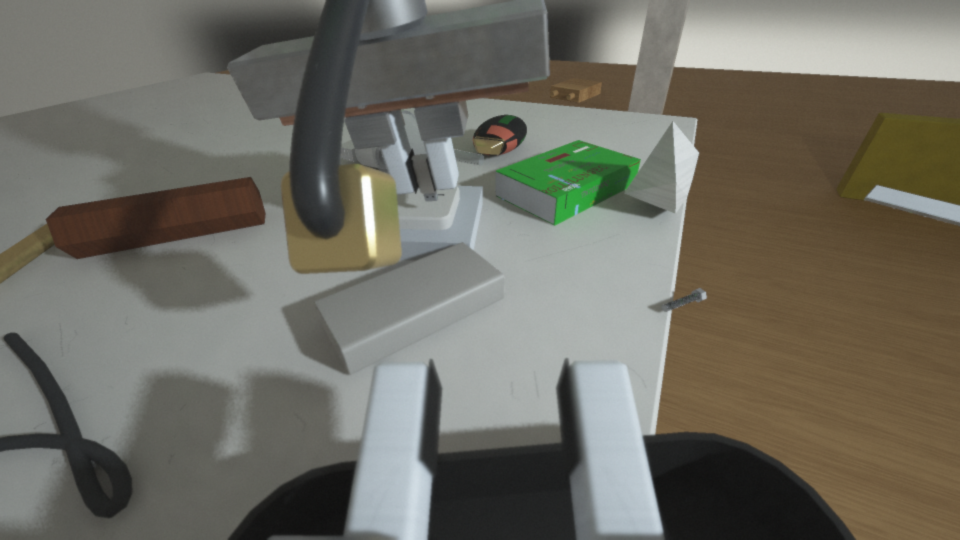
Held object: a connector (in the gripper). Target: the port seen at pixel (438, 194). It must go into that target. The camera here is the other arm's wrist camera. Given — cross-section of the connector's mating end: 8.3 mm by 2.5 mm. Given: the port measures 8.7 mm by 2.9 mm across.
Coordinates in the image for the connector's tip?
[431, 200]
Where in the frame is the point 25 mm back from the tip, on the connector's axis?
[422, 163]
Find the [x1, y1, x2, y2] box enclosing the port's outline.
[431, 193, 444, 195]
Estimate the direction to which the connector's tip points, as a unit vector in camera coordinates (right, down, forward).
[0.13, 0.73, 0.67]
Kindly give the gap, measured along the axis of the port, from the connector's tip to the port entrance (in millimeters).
9.3 mm
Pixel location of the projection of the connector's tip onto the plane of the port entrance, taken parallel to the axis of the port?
[433, 213]
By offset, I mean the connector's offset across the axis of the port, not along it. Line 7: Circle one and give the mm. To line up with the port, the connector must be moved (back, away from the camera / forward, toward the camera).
Back, away from the camera, 25.9 mm
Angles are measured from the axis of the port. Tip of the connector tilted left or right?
Right
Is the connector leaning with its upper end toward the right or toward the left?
Its upper end is leaning toward the left.
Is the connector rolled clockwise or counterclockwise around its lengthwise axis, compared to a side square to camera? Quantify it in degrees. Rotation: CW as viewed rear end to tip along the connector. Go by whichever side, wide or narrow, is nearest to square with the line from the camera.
Hard to tell from this view: somewhere between 31° clockwise and 4° counterclockwise. I'd look again from closer, or from another side.
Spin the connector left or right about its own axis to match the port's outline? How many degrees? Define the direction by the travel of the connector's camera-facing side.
Can't tell exactly from this view: somewhere between 18° left and 17° right. A closer look or another angle would help.
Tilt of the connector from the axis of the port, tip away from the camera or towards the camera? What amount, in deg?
away, 4°
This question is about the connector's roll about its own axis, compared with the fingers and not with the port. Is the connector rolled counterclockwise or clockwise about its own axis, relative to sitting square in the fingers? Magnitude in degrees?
Unclear from this view: probably between 6° clockwise and 29° counterclockwise. A closer look or another angle would help.
